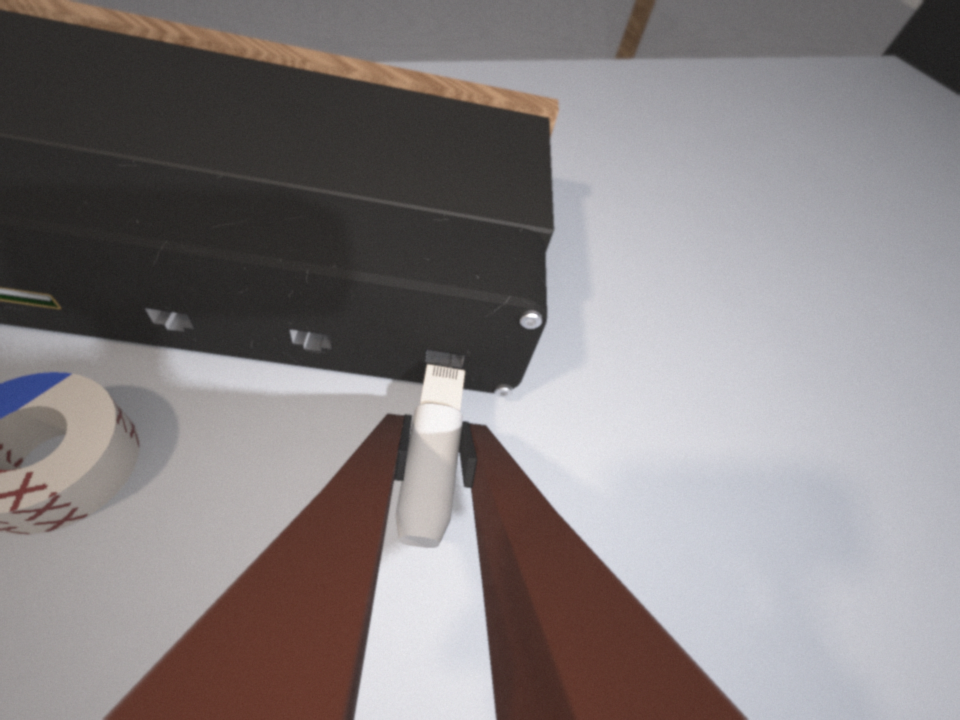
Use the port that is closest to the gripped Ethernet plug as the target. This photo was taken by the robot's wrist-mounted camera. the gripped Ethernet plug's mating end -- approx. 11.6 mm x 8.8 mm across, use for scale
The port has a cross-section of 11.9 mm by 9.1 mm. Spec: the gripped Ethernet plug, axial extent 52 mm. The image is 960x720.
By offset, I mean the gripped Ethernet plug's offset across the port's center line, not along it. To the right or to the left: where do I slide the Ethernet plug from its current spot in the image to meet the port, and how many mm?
To the left, 1 mm
